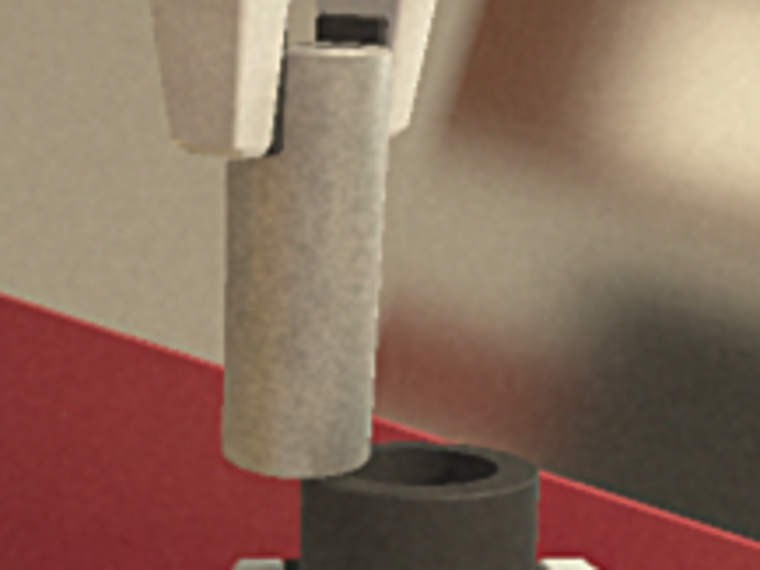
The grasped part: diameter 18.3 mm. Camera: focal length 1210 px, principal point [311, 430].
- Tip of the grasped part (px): [296, 449]
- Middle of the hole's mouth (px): [418, 465]
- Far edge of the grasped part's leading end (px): [299, 425]
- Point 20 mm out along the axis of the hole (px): [421, 304]
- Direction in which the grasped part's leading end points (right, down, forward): [-0.04, 0.94, 0.34]
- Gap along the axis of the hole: 1.7 mm
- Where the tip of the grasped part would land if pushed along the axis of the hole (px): [296, 462]
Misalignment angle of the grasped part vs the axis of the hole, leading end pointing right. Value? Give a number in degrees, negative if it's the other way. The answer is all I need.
-2
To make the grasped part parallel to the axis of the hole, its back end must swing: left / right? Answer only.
Left
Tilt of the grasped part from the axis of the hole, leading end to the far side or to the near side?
Far side
